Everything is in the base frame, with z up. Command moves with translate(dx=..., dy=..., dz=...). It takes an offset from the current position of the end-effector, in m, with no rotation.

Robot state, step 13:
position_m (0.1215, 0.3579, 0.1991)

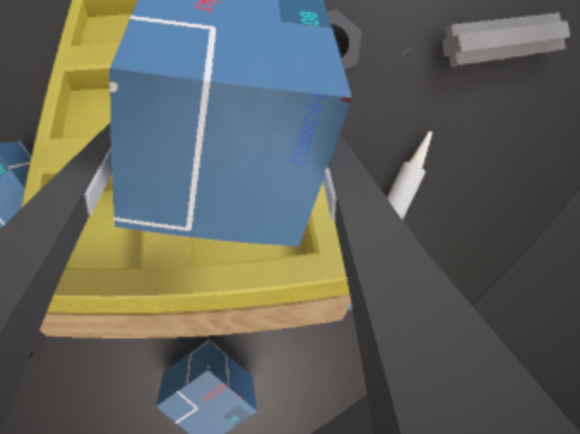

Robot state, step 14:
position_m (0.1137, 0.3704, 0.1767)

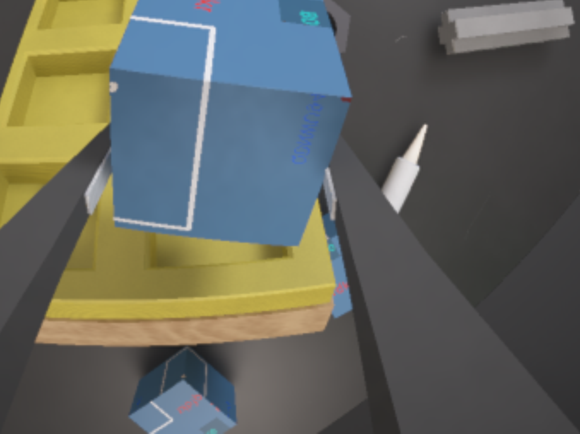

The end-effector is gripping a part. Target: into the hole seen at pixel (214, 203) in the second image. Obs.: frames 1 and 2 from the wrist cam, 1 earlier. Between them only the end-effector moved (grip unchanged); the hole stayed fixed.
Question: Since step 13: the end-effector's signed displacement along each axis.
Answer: (-0.0078, 0.0125, -0.0224)
